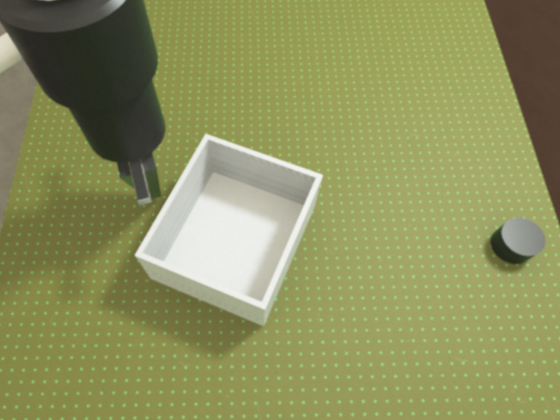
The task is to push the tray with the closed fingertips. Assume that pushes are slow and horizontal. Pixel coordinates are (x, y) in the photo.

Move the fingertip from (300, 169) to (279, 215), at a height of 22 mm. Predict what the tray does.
It slides, and turns clockwise by about 20° (seen from above).
